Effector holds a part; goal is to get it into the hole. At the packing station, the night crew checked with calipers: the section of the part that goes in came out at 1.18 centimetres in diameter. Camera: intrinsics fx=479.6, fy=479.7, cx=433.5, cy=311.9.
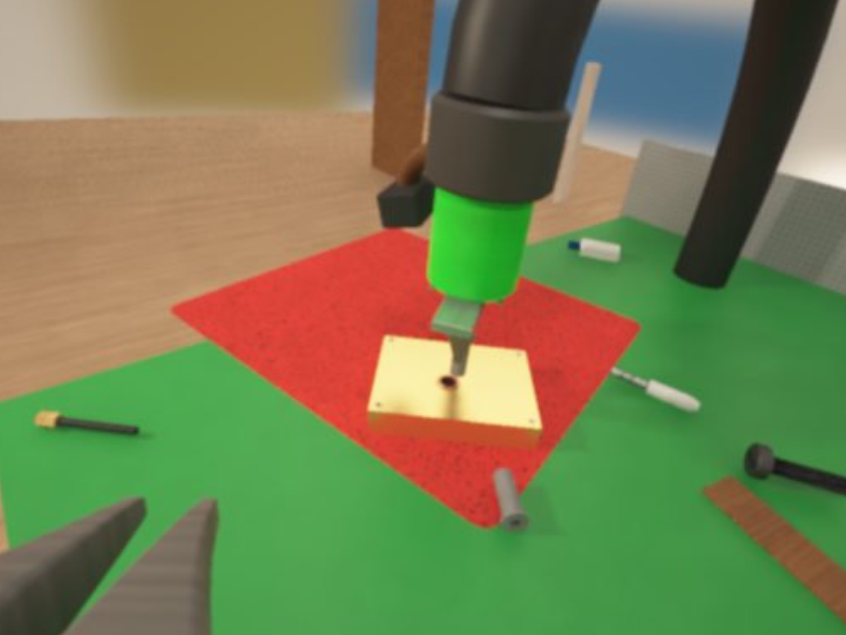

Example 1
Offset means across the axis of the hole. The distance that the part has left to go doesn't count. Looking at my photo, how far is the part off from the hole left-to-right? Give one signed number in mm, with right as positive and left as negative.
+5.3 mm
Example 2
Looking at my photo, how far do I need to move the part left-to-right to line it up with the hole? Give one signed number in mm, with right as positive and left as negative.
-5.3 mm
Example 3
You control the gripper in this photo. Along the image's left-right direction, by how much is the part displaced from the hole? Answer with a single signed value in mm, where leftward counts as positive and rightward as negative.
-5.3 mm
